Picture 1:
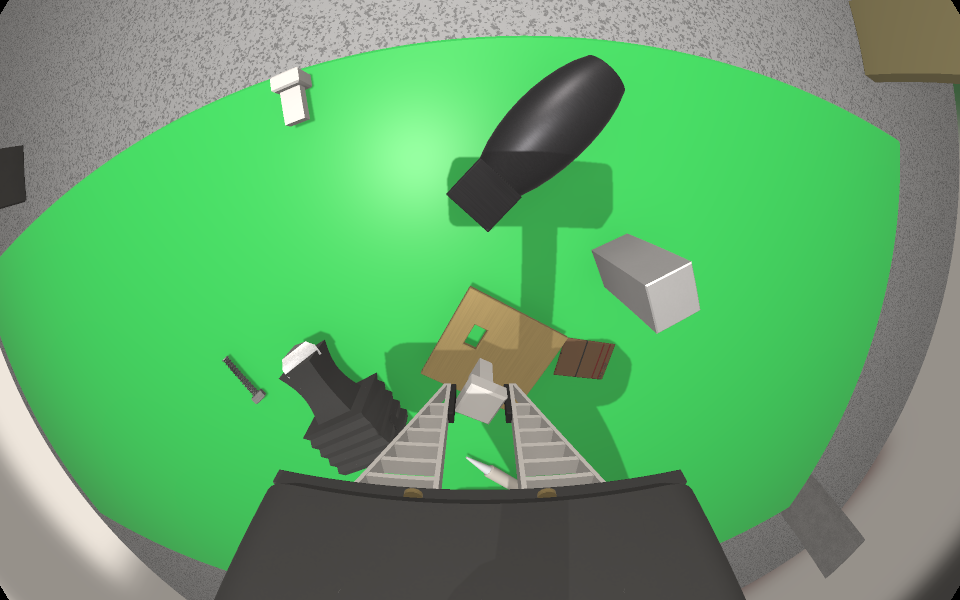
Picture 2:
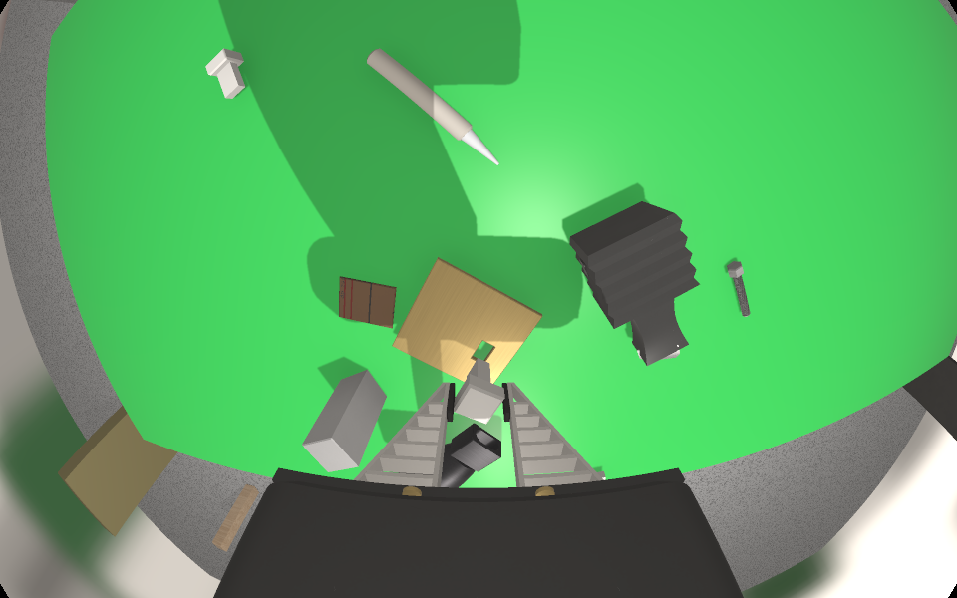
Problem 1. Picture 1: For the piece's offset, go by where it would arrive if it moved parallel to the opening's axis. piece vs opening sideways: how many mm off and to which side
1.1 mm, right
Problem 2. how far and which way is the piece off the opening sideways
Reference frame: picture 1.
1.1 mm right
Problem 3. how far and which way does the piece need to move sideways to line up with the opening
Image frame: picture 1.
1.1 mm left
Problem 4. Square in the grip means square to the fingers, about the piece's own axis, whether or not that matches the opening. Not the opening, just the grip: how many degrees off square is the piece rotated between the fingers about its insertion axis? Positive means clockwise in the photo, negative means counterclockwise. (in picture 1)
27°
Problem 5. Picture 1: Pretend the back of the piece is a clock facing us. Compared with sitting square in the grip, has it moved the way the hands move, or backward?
It has moved the way the hands move, 27°.
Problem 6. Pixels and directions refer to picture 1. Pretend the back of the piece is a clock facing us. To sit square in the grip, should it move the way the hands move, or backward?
It should move backward, 27°.
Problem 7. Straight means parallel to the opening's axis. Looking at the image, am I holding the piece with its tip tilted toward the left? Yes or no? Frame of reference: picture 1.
No
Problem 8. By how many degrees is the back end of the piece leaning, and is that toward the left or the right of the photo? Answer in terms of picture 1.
3°, toward the left.
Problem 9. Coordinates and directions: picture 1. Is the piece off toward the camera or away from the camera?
away from the camera
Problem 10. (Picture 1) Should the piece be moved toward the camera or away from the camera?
toward the camera
